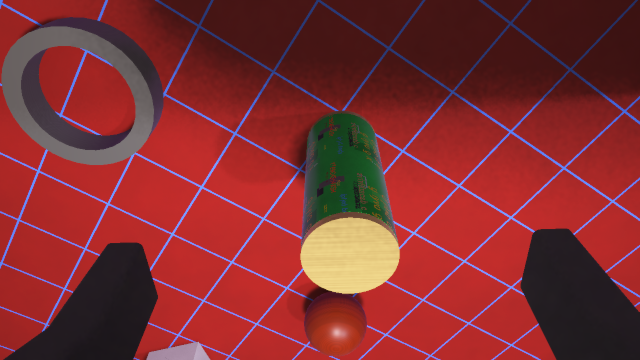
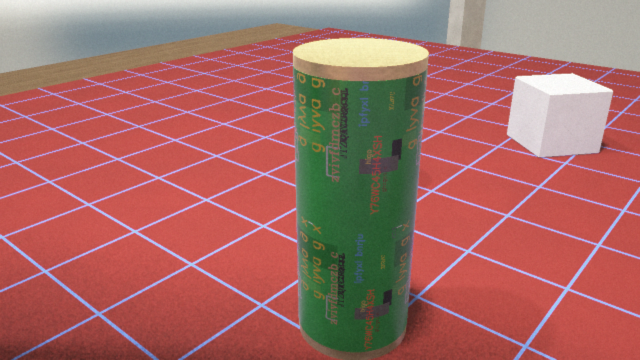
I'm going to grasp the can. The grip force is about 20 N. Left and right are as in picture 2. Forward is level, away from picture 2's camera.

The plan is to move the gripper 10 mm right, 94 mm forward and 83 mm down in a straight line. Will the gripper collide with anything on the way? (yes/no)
no
